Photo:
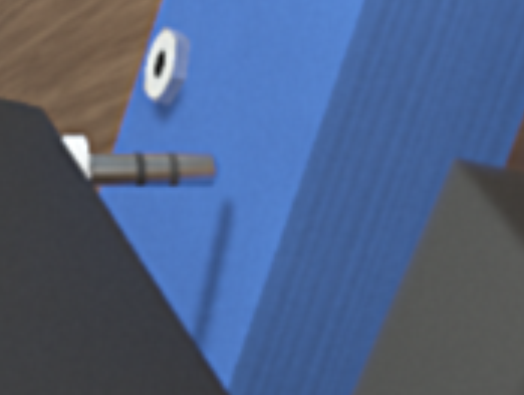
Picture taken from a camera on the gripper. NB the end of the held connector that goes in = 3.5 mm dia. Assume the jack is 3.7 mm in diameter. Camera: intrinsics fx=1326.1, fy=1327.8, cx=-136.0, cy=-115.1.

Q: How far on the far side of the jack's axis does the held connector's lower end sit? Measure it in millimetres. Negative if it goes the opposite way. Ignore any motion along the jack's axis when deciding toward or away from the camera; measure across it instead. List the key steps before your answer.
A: Tip at [215, 169], jack at [160, 64]
Gap along the axis ≈ 0.5 mm
Pushed straight in, it lands at [219, 170]
Its miss has a component of 80.6 px closer to the camera
Scale that way ≈ 3.45 px/mm
Offset = 80.6 / 3.45 = 23.4 mm
So: -23.4

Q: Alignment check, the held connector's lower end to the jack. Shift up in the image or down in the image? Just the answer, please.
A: up

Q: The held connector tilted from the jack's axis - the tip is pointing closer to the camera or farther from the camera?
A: closer

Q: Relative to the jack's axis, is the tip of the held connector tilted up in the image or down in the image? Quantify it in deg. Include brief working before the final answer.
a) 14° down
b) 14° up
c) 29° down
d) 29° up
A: Tip at [215, 169]
10 mm back along its center line: [121, 170]
If it were straight, that would be at [127, 147]
The difference has a component of 23.9 px down in the image
At about 9.59 px/mm, that's 23.9 / 9.59 = 2.5 mm
Its back end leans asin(2.5 / 10) = 14° that way, so its tip points up in the image
So: b
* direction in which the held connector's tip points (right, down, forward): [1.00, 0.00, 0.01]
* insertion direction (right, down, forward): [0.96, 0.26, 0.12]
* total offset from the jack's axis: 25.5 mm
